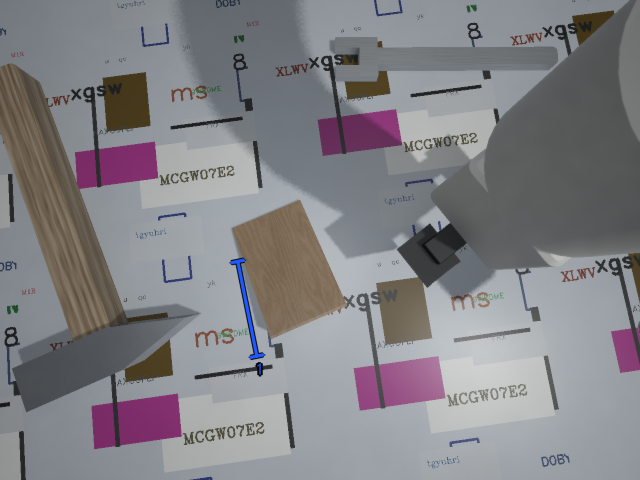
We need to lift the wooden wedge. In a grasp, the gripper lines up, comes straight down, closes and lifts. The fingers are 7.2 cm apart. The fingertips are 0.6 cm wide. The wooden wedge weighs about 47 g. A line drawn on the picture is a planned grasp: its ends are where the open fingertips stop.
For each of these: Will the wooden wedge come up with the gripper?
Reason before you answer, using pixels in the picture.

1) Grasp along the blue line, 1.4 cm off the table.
Open fingertips: [237, 261] and [256, 356]
Way in: clear.
Between the pads: nothing. They close 0.3 cm to the side of it.
Answer: No.
